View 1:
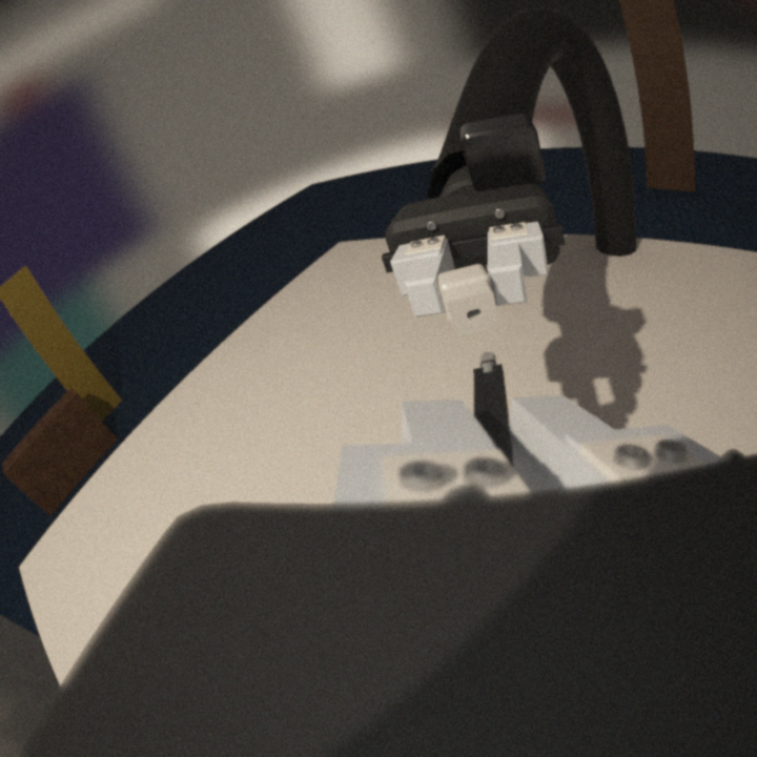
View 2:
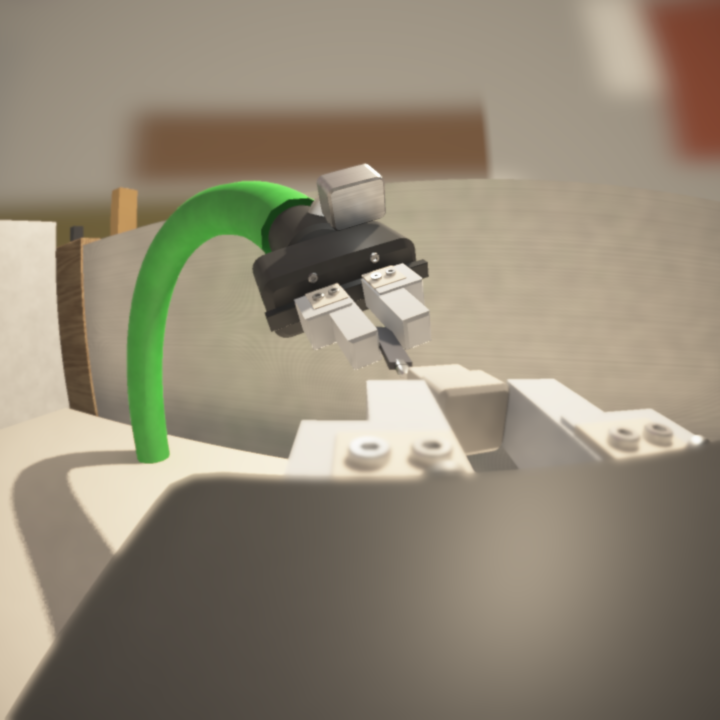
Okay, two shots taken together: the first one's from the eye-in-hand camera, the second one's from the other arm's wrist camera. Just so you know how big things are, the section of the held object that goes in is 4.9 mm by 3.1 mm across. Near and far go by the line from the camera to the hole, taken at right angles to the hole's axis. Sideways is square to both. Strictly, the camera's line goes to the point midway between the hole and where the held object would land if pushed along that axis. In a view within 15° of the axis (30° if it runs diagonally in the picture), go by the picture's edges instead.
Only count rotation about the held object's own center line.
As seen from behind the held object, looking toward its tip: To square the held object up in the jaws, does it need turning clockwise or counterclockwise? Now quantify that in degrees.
clockwise, 18°

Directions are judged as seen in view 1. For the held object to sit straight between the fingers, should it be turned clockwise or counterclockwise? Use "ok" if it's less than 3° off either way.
clockwise
